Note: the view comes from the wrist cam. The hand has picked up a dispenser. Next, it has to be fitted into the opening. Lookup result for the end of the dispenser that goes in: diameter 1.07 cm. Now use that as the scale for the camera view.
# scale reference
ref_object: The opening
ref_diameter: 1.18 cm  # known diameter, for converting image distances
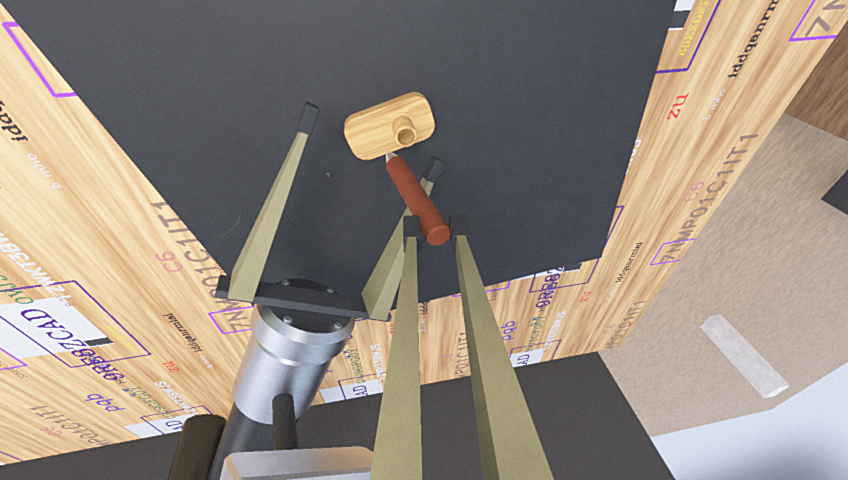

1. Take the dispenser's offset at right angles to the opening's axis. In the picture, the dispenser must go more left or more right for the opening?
More right
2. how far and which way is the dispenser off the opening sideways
14.1 mm left
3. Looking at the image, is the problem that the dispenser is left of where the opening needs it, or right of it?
It's left of it.
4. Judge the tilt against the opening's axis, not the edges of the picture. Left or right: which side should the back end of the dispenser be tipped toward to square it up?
Left
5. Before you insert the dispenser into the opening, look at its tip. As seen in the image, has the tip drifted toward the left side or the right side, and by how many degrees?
The left side, 10 degrees
